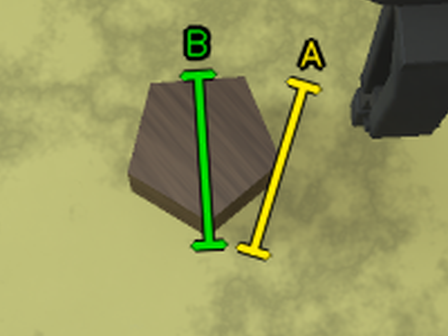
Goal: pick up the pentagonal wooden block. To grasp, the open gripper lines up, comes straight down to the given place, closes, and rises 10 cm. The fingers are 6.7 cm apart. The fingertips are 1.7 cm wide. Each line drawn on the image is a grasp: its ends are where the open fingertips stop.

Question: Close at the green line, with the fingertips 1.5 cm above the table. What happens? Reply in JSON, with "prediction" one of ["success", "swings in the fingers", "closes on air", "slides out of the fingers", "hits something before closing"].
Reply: {"prediction": "success"}
